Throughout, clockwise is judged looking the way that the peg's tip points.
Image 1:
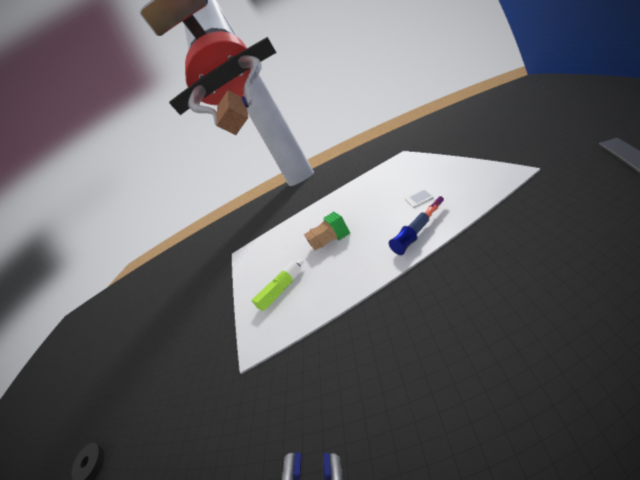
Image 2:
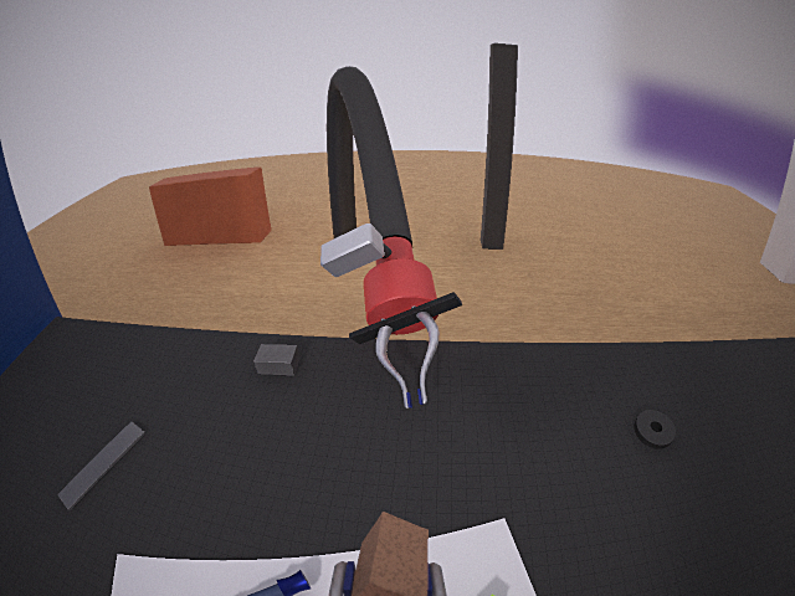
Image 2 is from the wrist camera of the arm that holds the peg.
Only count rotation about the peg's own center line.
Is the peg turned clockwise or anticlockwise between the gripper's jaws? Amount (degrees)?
26° clockwise

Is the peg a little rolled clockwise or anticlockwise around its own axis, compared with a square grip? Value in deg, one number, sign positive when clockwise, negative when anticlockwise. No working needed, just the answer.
26
